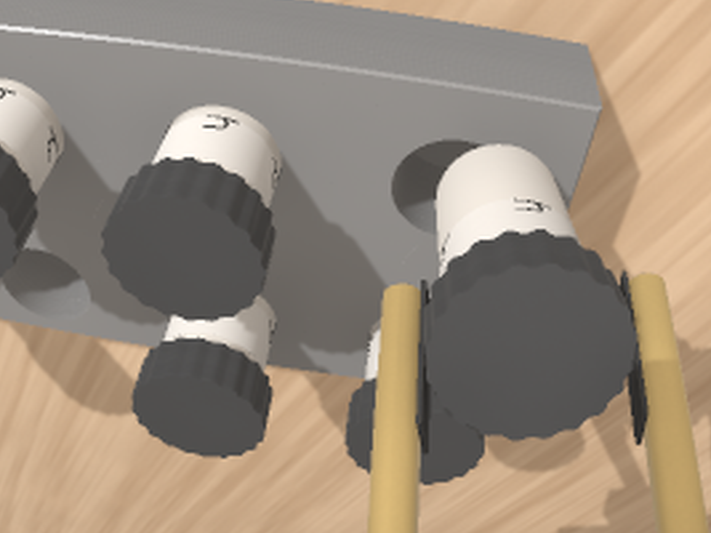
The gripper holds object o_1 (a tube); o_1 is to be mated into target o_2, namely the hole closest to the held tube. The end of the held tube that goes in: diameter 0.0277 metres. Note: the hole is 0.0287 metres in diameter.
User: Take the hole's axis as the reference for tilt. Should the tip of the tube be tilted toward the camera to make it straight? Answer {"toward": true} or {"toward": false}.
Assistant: {"toward": true}
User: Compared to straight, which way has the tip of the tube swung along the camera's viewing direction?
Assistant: Away from the camera
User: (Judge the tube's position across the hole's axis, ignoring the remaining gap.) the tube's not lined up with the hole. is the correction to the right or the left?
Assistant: to the left
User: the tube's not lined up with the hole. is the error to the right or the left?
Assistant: to the right
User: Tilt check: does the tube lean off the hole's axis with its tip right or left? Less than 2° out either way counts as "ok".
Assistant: left
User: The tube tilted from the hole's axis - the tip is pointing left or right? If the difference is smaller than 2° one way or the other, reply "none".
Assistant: left
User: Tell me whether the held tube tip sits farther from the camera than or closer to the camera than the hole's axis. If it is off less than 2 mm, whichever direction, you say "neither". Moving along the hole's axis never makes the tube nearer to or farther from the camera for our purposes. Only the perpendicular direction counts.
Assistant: neither
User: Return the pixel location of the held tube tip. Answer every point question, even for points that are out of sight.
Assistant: (496, 200)
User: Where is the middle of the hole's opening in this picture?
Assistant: (453, 190)
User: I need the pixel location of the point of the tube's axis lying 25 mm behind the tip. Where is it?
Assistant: (508, 250)
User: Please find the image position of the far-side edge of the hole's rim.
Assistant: (454, 237)
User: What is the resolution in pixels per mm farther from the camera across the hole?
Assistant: 3.4
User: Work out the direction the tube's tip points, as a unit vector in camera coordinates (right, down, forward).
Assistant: [-0.07, -0.42, 0.91]
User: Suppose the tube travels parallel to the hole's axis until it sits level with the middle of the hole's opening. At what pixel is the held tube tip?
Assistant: (496, 190)
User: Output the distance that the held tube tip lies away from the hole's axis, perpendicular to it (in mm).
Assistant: 9.9
